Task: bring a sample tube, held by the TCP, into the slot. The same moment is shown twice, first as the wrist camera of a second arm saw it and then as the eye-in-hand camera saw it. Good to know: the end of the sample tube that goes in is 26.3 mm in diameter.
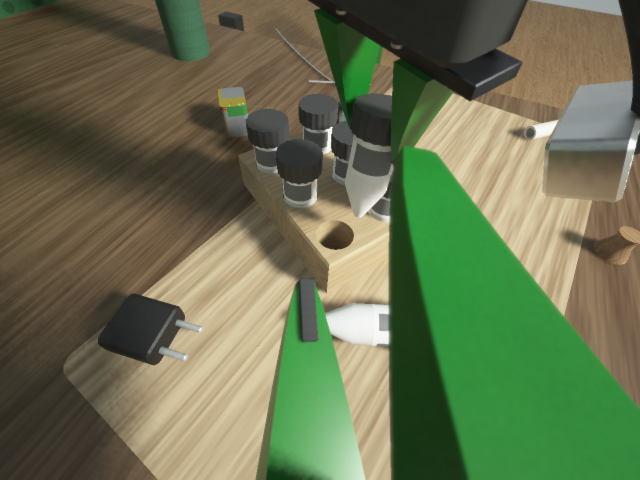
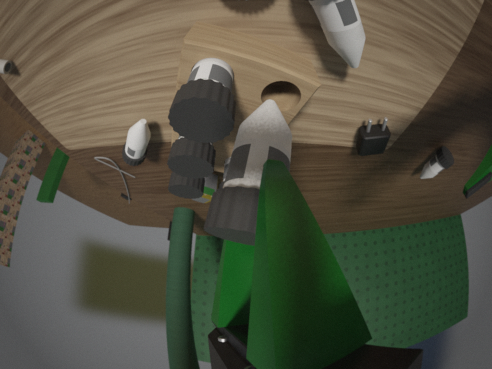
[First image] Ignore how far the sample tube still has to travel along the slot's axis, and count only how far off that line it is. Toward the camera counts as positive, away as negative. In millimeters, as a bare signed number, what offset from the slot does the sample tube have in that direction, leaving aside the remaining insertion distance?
-3.3

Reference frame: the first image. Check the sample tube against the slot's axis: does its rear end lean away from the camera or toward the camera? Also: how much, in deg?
away, 8°

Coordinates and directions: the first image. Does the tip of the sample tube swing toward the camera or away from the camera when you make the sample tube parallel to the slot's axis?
away

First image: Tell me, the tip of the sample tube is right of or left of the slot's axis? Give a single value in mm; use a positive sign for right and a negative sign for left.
+14.1

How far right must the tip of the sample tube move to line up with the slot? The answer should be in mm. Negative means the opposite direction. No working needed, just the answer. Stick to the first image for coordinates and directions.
-14.1
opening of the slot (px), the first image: (335, 234)
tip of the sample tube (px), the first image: (358, 214)
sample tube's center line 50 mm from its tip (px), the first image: (375, 147)
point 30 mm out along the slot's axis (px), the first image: (337, 205)
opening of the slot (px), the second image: (281, 97)
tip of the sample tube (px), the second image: (270, 103)
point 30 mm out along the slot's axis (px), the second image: (285, 129)
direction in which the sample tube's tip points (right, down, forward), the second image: [0.19, -0.89, 0.41]
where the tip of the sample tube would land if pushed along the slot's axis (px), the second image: (268, 83)
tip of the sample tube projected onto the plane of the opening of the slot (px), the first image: (354, 233)

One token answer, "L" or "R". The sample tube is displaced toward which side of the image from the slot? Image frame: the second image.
L

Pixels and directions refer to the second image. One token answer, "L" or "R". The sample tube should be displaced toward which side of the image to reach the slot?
R

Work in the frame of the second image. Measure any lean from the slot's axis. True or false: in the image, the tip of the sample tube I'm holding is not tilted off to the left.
True

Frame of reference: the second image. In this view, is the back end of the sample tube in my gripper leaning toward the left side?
Yes
